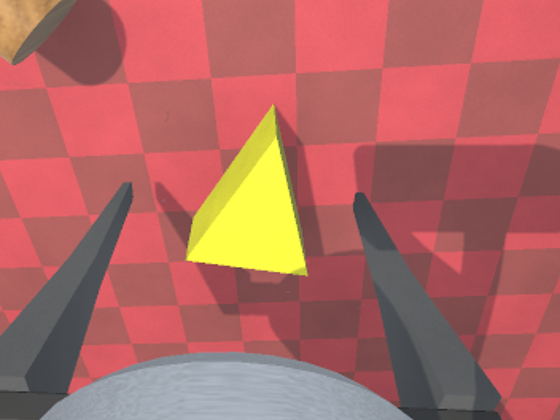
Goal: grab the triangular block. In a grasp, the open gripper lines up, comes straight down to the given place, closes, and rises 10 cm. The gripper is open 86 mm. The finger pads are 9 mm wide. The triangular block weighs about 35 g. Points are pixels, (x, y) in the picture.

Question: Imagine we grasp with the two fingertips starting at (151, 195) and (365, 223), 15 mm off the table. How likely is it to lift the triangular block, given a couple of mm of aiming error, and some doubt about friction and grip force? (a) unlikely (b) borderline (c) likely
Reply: c
